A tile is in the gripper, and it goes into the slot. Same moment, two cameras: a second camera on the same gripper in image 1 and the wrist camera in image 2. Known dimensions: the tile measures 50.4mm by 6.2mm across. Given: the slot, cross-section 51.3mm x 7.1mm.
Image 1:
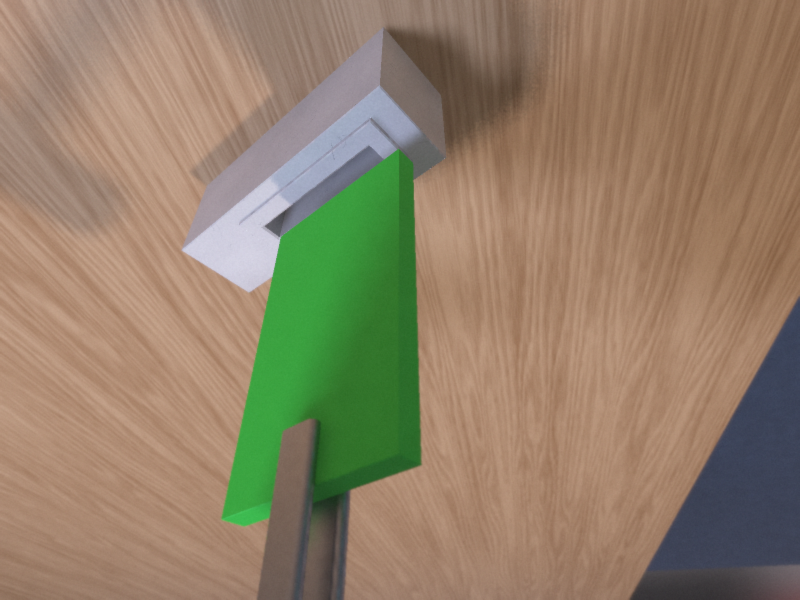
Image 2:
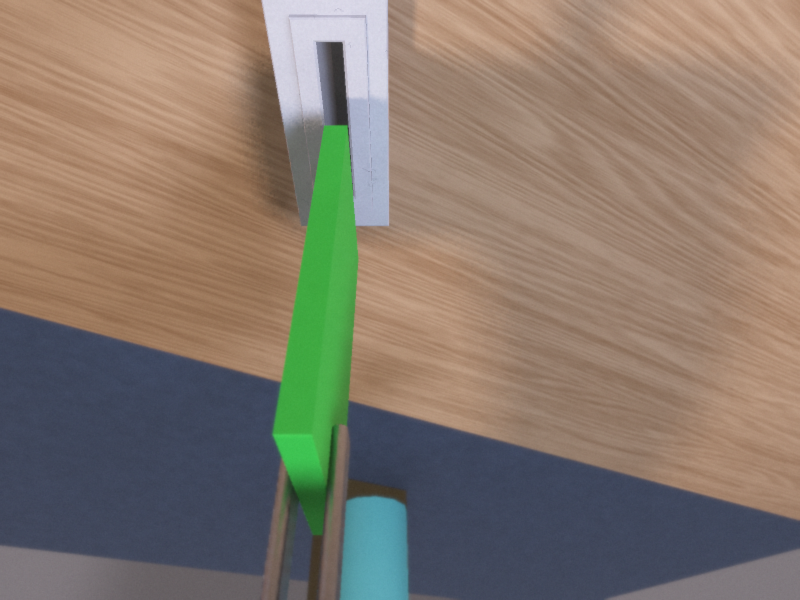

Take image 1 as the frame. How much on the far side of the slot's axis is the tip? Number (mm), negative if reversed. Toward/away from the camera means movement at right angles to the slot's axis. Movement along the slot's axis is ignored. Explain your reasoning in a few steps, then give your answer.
Image 1: tip at x=342, y=201, slot at x=320, y=196
Image 2: tip at x=343, y=200, slot at x=336, y=129
Let g be the gap along the axis, d the offset away from image 1's camera, and s the offset to the right in image 1
s ≈ 7.1 mm
In image 1 it looks 0.3 mm out along the axis: 0.63 g + 0.78 d - 0.02 s = 0.3
In image 2 it looks 19.7 mm out along the axis: 0.54 g - 0.56 d + 0.63 s = 19.7
Solving: g = 15.7 mm, d = -12.1 mm
Answer: -12.1
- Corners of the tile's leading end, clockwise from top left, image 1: x=280, y=236, x=398, y=148, x=413, y=162, x=295, y=246
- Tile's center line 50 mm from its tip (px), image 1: x=328, y=335
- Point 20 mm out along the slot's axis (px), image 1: x=313, y=237
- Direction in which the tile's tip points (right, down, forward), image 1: [0.00, -0.76, 0.65]
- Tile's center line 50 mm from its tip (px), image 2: x=329, y=333
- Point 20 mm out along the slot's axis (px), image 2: x=332, y=170
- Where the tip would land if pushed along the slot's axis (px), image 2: x=346, y=168
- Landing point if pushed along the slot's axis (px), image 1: x=346, y=170
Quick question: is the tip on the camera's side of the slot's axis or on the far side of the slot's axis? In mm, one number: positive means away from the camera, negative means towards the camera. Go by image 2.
13.5
